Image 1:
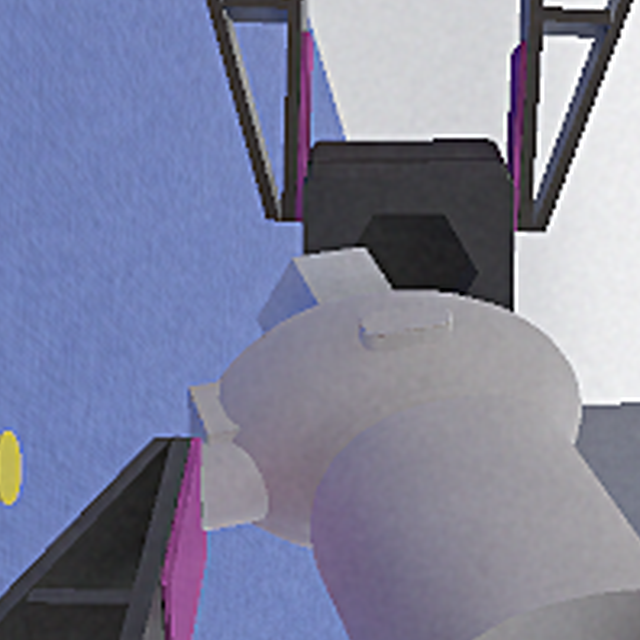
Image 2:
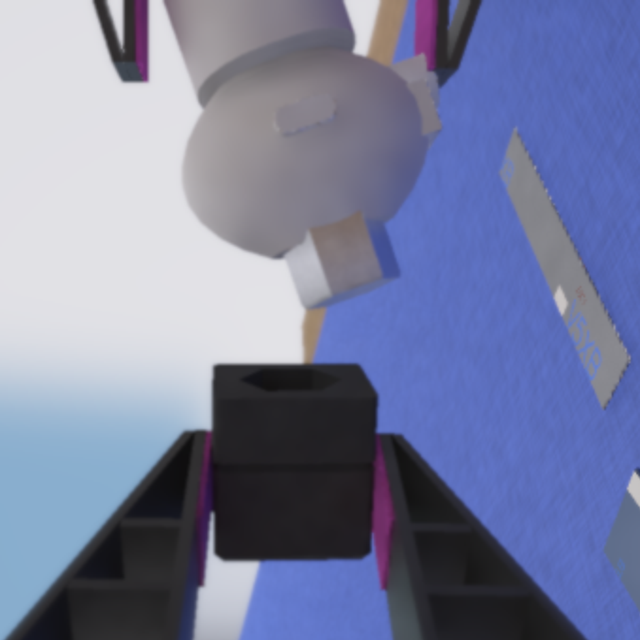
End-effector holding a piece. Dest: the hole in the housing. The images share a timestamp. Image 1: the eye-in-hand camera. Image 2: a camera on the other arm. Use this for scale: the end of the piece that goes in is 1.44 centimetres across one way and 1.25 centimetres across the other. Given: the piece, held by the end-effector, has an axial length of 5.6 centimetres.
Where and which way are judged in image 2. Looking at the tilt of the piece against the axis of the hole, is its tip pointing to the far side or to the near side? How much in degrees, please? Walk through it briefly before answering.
If it were straight, the piece would be seen about 81° from end-on
It's seen about 96° from end-on
Its tail end leans 96 - 81 = 15° to the far side, so its tip points to the near side
Answer: 15° to the near side
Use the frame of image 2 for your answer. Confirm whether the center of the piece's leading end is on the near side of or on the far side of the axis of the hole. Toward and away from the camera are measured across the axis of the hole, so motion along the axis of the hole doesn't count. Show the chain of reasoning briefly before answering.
Image 2: tip at x=352, y=293, hole at x=290, y=379
Image 1: tip at x=326, y=304, hole at x=408, y=273
Let g be the gap along the axis, d the offset away from image 2's camera, and s the offset to the right in image 2
s ≈ 8.3 mm
In image 2 it looks 11.8 mm out along the axis: 0.97 g + 0.24 d - 0.01 s = 11.8
In image 1 it looks 2.3 mm out along the axis: 0.26 g + 0.95 d - 0.18 s = 2.3
Solving: g = 12.1 mm, d = 0.7 mm
Answer: Far side
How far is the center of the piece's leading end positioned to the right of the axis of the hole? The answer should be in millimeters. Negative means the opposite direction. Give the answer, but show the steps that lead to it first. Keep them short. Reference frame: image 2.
Tip at x=352, y=293, hole at x=290, y=379
Gap along the axis ≈ 12.1 mm
Pushed straight in, it lands at x=349, y=379
Its miss has a component of 59.0 px right
Scale that way ≈ 7.1 px/mm
Offset = 59.0 / 7.1 = 8.3 mm
Answer: 8.3
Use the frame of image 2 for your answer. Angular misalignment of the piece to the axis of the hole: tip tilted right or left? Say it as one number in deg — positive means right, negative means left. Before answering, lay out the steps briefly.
Tip at x=352, y=293
30 mm back along its center line: x=280, y=84
If it were straight, that would be at x=361, y=57
The difference has a component of 80.0 px left
At about 7.62 px/mm, that's 80.0 / 7.62 = 10.5 mm
Its tail end leans asin(10.5 / 30) = 20° that way, so its tip points right
Answer: 20
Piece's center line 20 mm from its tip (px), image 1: x=394, y=421
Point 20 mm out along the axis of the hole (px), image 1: x=413, y=328
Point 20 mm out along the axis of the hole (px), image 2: x=292, y=234
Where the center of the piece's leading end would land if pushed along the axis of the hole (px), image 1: x=329, y=272
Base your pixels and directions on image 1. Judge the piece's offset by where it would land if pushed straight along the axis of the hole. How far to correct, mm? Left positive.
-8.3 mm
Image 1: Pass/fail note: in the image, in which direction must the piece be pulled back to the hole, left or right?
Right
